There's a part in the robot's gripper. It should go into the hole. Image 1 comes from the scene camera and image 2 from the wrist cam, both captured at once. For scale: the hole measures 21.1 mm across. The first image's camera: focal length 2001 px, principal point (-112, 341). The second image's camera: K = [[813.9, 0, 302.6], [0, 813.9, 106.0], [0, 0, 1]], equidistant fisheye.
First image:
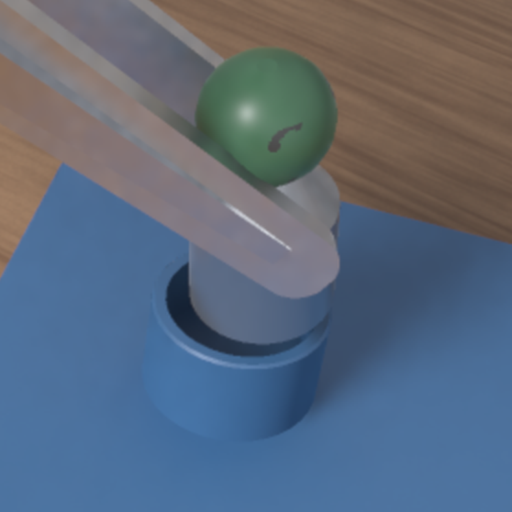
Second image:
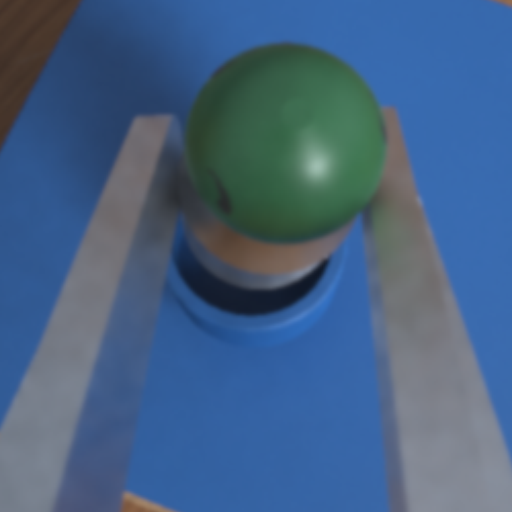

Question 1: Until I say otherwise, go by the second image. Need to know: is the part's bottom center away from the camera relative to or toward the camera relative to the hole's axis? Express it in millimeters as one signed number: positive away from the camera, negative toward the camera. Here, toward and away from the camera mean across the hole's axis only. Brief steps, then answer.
The second image: bottom at (259, 212), hole at (251, 235)
The first image: bottom at (261, 291), hole at (242, 302)
Let g be the gap along the axis, d the offset away from the second image's camera, and s the offset to the right in the second image
s ≈ 1.2 mm
In the second image it looks 2.8 mm out along the axis: 0.27 g + 0.96 d - 0.02 s = 2.8
In the first image it looks 2.0 mm out along the axis: 0.73 g + 0.2 d - 0.65 s = 2.0
Solving: g = 3.3 mm, d = 2.0 mm
Answer: 2.0
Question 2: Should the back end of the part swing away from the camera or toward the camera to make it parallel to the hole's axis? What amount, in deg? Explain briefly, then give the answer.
If it were straight, the part would be seen about 18° from end-on
It's seen about 11° from end-on
Its back end leans 18 - 11 = 7° toward the camera, so its bottom points away from the camera
Answer: Away, 7°
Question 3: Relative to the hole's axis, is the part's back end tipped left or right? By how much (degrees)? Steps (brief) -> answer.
Bottom at (259, 212)
30 mm back along its center line: (282, 152)
If it were straight, that would be at (253, 112)
The difference has a component of 25.6 px right
At about 11.09 px/mm, that's 25.6 / 11.09 = 2.3 mm
Its back end leans asin(2.3 / 30) = 4° that way, so its bottom points left
Answer: Right, 4°
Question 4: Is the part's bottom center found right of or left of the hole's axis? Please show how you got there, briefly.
Bottom at (259, 212), hole at (251, 235)
Gap along the axis ≈ 3.2 mm
Pushed straight in, it lands at (259, 219)
Its miss has a component of 9.2 px right
Scale that way ≈ 7.79 px/mm
Offset = 9.2 / 7.79 = 1.2 mm
Answer: Right
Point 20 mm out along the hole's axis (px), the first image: (261, 193)
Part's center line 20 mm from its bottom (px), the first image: (264, 189)
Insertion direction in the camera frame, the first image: [0.00, 0.70, 0.71]
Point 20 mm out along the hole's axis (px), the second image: (246, 183)
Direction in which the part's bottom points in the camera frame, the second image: [-0.12, 0.30, 0.94]
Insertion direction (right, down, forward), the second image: [-0.03, 0.42, 0.91]
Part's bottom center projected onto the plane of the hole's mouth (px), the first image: (258, 308)
